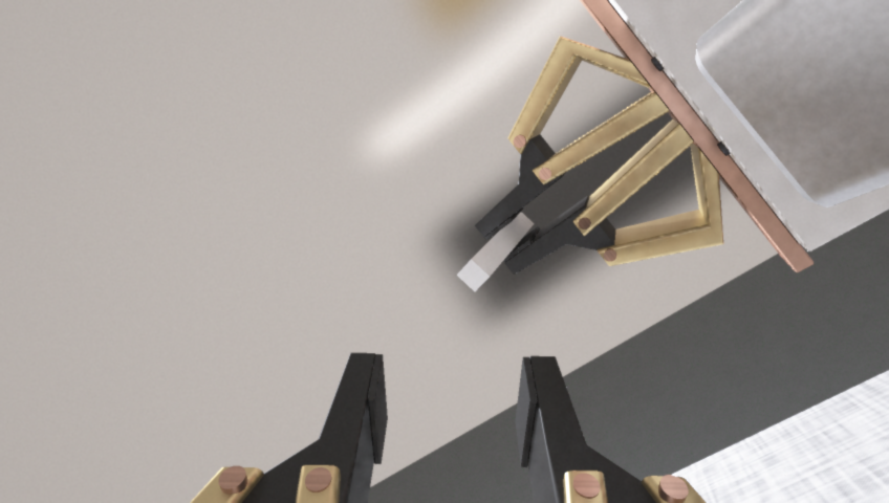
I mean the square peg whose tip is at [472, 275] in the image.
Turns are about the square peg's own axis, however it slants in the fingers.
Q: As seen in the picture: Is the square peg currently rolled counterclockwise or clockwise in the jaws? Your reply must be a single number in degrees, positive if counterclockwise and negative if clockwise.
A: 9.8

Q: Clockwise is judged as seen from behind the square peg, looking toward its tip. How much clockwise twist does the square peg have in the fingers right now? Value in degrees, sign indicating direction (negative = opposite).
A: 9.8

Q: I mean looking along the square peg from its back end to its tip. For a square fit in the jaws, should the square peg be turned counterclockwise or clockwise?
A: counterclockwise

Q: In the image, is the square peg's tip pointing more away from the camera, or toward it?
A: toward
